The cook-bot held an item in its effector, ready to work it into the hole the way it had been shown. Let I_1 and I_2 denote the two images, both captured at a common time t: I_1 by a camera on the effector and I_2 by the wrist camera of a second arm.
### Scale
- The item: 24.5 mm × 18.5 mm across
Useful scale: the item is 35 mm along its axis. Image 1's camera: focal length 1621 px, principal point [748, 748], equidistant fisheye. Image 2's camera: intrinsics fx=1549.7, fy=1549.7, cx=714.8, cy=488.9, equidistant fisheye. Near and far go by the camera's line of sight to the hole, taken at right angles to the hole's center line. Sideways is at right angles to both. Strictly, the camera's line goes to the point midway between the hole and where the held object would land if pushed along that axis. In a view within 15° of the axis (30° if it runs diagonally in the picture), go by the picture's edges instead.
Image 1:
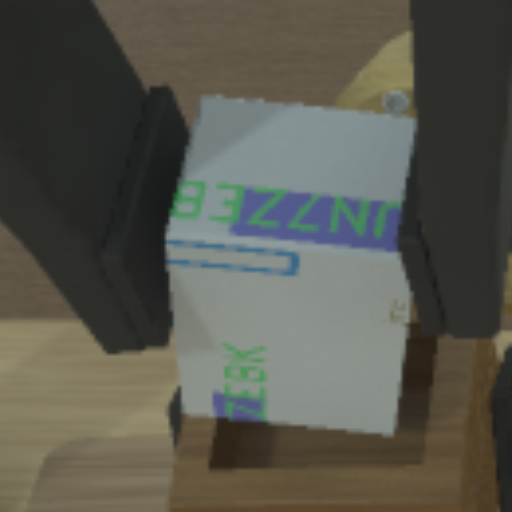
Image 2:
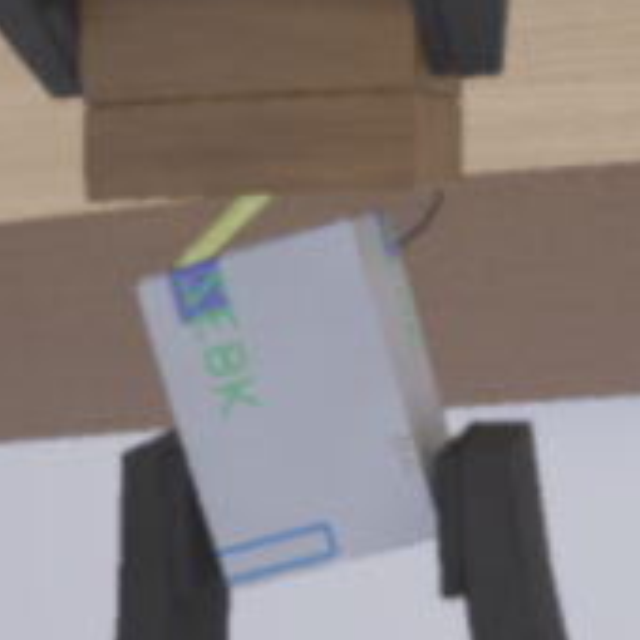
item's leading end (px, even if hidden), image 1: [299, 359]
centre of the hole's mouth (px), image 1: [324, 393]
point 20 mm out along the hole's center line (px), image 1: [282, 297]
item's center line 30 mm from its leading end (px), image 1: [303, 202]
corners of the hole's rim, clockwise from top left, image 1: [234, 328], [440, 320], [422, 465], [207, 470]
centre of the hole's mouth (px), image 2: [284, 192]
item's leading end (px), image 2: [263, 242]
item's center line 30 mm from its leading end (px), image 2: [340, 502]
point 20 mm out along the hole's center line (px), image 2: [289, 373]
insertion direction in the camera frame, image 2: [0.00, -0.98, -0.21]
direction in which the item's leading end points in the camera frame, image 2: [-0.25, -0.95, -0.21]
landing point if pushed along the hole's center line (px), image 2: [262, 193]
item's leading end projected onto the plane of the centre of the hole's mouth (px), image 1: [309, 383]
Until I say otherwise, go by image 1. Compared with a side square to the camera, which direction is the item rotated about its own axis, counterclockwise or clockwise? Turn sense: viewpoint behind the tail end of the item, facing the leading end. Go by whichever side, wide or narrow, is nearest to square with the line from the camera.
clockwise
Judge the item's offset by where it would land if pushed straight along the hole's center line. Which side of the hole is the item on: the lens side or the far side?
the far side
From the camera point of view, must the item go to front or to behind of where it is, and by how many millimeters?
To front, 2.3 mm
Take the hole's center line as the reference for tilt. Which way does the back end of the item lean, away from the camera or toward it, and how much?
Toward the camera, 7.2 degrees.
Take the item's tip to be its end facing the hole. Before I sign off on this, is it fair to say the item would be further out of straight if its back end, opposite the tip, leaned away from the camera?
No
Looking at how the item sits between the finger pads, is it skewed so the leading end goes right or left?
left
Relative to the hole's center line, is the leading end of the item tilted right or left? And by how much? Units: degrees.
left, 12.8 deg
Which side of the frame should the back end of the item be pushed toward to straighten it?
Left
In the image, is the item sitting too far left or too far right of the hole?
Left
